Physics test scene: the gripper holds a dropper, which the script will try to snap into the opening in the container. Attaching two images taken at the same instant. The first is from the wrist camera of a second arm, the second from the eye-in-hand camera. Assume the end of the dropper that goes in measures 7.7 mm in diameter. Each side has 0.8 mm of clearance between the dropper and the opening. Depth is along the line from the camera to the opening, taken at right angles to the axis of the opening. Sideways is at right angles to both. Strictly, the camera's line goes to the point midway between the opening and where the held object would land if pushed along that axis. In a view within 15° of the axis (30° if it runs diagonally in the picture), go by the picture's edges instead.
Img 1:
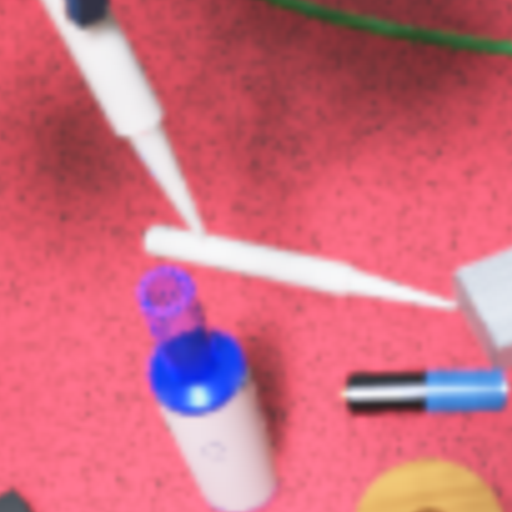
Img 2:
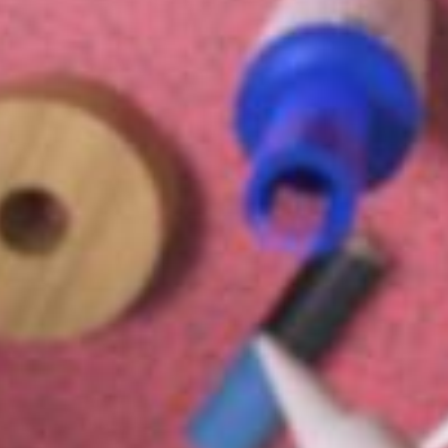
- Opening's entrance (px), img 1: (164, 290)
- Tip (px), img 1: (205, 242)
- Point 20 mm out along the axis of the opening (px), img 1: (147, 245)
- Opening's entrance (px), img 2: (300, 203)
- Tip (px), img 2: (263, 341)
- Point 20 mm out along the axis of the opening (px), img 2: (283, 260)
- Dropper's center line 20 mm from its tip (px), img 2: (310, 404)
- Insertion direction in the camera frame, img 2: [-0.07, -0.23, 0.97]
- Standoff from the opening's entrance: 12.9 mm
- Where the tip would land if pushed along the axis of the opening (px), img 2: (275, 299)
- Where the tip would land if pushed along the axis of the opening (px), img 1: (214, 271)
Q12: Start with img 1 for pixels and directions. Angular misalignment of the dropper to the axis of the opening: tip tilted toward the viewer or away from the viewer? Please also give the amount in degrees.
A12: 18° toward
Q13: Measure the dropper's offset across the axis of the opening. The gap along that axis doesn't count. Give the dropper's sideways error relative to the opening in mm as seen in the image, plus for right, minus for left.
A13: +12.0 mm
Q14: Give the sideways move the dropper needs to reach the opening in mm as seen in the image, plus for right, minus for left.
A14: -12.0 mm
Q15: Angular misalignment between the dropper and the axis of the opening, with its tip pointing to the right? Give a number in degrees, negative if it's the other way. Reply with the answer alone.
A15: 8
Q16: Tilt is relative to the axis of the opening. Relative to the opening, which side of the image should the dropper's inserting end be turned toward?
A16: Left
